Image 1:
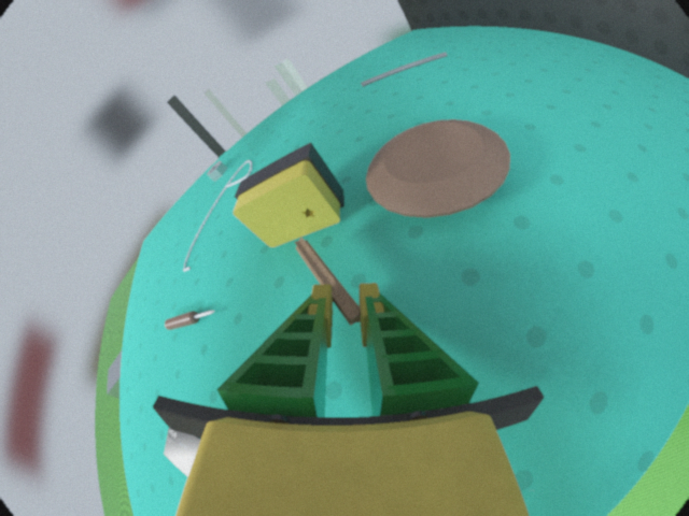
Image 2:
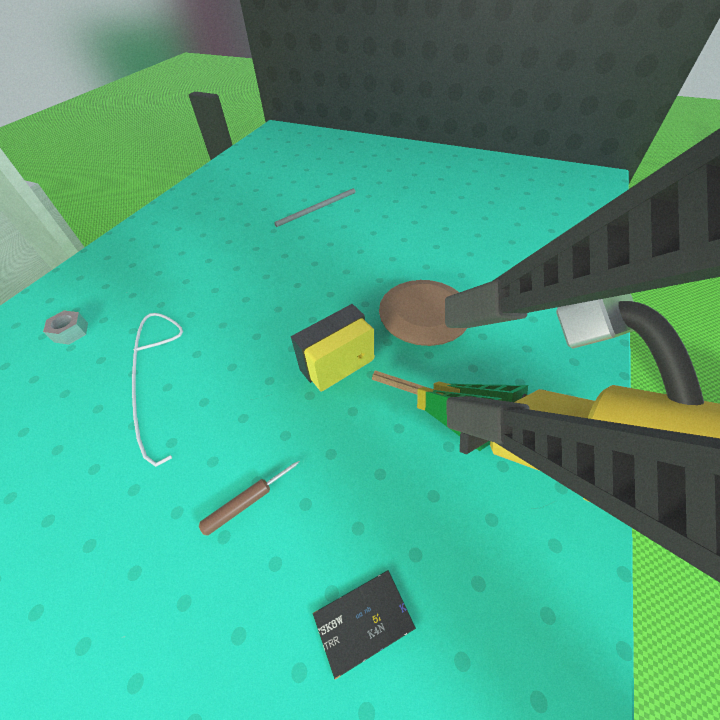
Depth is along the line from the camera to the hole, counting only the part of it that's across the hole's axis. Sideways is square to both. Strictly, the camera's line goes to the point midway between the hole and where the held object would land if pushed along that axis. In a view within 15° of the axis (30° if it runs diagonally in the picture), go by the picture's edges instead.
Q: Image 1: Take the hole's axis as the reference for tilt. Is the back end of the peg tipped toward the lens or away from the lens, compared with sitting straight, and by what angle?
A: Toward the lens, 19°
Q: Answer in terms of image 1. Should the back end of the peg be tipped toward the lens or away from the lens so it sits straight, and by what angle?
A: Away from the lens, 19°
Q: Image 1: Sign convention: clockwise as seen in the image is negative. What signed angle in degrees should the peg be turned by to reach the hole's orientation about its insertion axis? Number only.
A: 26
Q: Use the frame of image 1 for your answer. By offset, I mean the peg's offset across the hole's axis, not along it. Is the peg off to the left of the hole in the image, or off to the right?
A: It's off to the left.
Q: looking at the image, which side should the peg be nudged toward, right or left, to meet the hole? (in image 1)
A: right
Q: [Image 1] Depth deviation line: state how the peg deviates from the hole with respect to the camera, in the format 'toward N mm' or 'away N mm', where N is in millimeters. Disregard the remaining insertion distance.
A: away 2.5 mm
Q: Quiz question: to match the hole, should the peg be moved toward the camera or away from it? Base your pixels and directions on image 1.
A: Toward it
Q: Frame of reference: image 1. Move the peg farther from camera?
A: No
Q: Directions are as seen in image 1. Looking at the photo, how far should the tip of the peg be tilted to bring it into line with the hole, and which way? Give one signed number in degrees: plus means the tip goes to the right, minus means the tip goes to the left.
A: 26°
